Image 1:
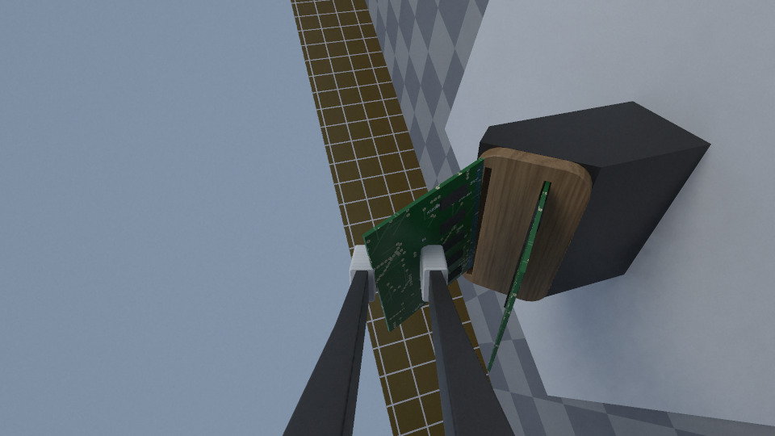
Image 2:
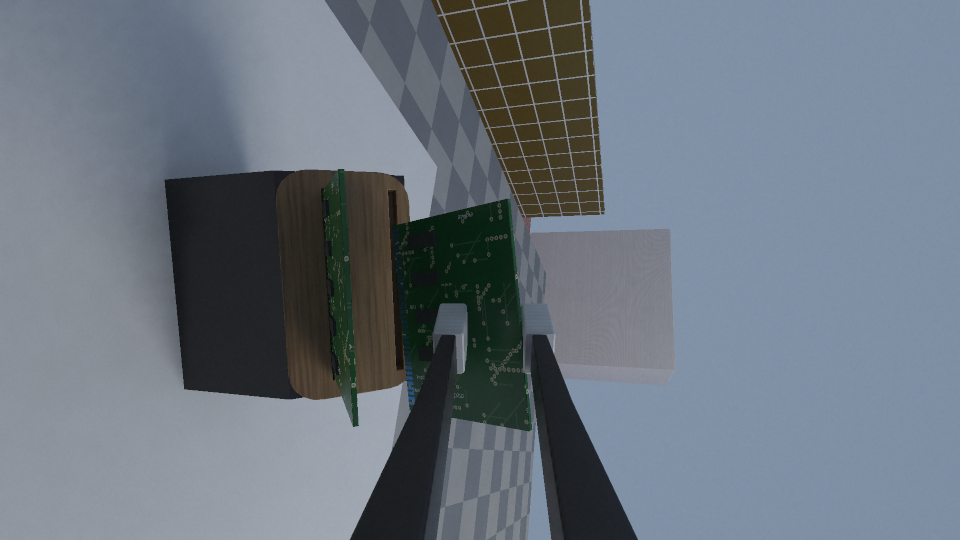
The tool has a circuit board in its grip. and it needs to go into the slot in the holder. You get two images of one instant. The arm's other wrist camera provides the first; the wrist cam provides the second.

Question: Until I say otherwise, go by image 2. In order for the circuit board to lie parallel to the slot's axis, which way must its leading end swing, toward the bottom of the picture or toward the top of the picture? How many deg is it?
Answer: up, 7°
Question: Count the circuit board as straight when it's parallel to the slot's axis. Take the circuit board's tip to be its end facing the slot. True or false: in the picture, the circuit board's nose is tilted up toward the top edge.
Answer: False
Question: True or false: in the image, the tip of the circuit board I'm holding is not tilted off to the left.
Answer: False
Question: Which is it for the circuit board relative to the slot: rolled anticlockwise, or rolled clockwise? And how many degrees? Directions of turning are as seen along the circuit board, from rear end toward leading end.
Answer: 0°
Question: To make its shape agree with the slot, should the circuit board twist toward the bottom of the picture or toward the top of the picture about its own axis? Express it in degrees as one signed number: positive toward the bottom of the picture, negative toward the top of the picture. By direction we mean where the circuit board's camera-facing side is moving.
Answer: 0
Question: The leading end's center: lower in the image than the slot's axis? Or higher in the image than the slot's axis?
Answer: lower
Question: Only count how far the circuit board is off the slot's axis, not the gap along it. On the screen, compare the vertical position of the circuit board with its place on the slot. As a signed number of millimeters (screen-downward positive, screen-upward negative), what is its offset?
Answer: +14 mm
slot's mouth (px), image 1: x=477, y=229
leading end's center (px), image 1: x=476, y=220
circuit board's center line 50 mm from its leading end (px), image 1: x=392, y=282
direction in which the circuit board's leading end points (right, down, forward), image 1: [0.78, -0.52, 0.36]
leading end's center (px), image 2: x=401, y=317
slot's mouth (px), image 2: x=395, y=281
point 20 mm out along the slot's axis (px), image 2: x=408, y=285
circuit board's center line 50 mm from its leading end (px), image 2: x=501, y=315
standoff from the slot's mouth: 9 mm
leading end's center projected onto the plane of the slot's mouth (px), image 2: x=396, y=314
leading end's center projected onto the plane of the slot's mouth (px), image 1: x=481, y=208
